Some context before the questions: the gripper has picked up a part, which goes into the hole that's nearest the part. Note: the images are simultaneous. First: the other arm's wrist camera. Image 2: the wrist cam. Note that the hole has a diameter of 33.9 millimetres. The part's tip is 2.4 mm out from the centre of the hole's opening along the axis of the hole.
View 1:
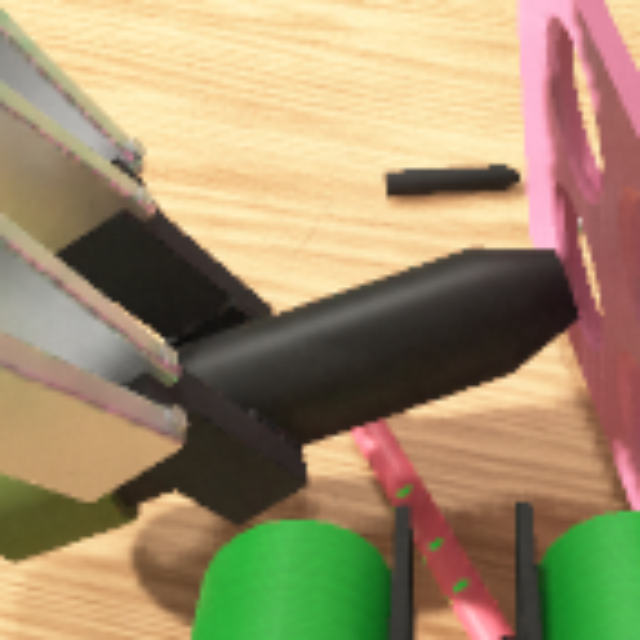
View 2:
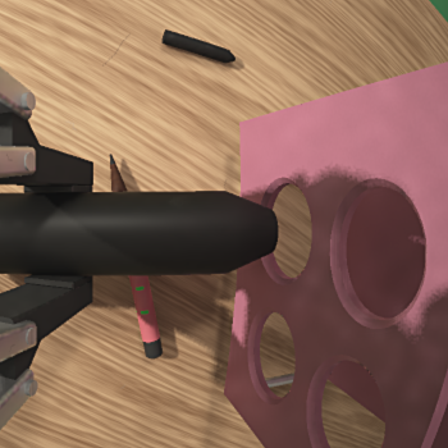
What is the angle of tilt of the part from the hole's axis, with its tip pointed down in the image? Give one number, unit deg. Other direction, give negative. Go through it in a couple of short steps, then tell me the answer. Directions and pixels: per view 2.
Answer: Tip at (269, 230)
50 mm back along its center line: (133, 233)
If it were straight, that would be at (136, 234)
The difference has a component of 1.3 px up in the image
At about 2.96 px/mm, that's 1.3 / 2.96 = 0.4 mm
Its tail end leans asin(0.4 / 50) = 0° that way
So: 0
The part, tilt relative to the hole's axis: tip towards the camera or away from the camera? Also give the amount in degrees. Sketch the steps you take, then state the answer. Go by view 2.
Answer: If it were straight, the part would be seen about 60° from end-on
It's seen about 68° from end-on
Its tail end leans 68 - 60 = 8° away from the camera, so its tip points towards the camera
So: towards, 8°
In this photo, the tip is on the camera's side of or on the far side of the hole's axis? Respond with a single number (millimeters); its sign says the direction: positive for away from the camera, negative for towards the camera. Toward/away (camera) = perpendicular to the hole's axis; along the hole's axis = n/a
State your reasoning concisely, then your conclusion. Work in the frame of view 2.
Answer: View 2: tip at (269, 230), hole at (281, 231)
View 1: tip at (567, 284), hole at (576, 267)
Let g be the gap along the axis, d the offset away from view 2's camera, and s the offset downward in view 2
s ≈ -0.3 mm
In view 2 it looks 4.4 mm out along the axis: 0.85 g + 0.52 d = 4.4
In view 1 it looks 3.1 mm across the axis (down is positive): 0.73 d + 0.68 s = 3.1
Solving: g = 2.4 mm, d = 4.5 mm
So: 4.5
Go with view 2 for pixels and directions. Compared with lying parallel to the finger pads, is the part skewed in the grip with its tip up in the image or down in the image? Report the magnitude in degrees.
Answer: up, 1°
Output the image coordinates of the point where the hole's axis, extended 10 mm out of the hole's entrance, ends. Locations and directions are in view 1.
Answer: (532, 278)
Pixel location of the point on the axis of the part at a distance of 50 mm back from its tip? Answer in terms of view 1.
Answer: (348, 359)
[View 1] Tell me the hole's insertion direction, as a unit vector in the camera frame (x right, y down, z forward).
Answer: [0.96, -0.22, 0.18]
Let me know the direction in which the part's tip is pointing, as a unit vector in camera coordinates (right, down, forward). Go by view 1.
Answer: [0.94, -0.32, 0.09]
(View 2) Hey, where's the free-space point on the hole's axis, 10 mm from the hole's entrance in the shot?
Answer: (257, 232)
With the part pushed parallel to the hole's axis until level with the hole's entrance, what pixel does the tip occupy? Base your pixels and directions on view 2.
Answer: (275, 230)
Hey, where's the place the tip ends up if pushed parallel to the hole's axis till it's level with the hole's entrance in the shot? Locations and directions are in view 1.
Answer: (577, 281)
